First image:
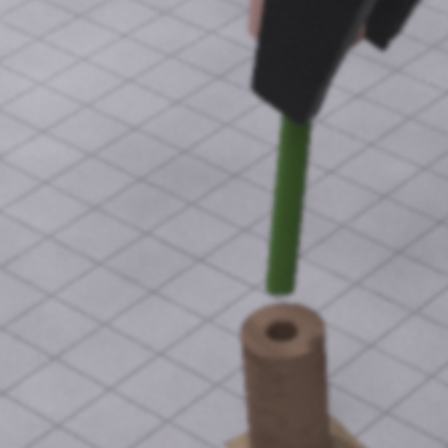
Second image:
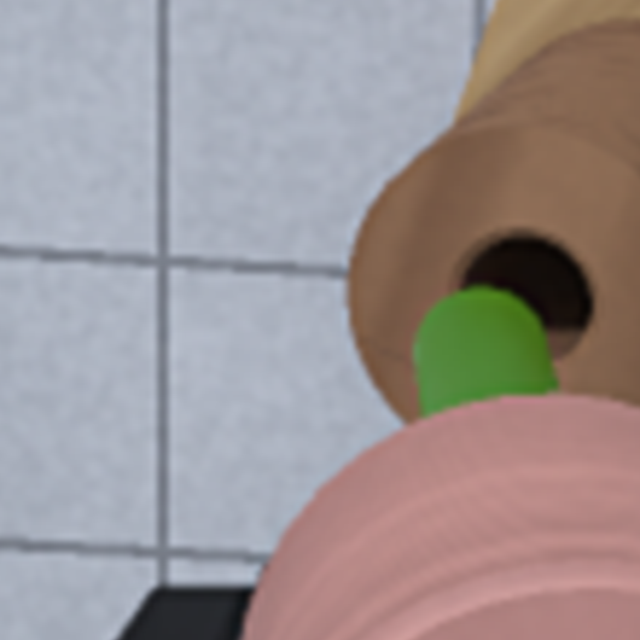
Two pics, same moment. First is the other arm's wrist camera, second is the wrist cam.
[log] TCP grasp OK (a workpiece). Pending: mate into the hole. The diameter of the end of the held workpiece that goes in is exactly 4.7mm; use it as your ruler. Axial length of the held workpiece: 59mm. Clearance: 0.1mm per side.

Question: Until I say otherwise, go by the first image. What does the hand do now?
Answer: Tilt the workpiece's tail end 8 deg to the left and 11 deg toward the viewer, pivoting on its leading end. Then slide it straight in.
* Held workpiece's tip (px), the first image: (279, 290)
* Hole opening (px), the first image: (282, 330)
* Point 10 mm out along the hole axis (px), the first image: (279, 279)
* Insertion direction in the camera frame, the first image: [0.12, 0.69, 0.72]
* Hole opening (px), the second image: (524, 303)
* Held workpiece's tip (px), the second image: (480, 351)
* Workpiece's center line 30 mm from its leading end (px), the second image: (525, 575)
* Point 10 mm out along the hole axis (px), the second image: (470, 363)
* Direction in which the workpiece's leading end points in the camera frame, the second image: [-0.24, -0.29, 0.93]
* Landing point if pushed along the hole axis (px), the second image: (523, 303)
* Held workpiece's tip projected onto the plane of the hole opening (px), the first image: (282, 330)
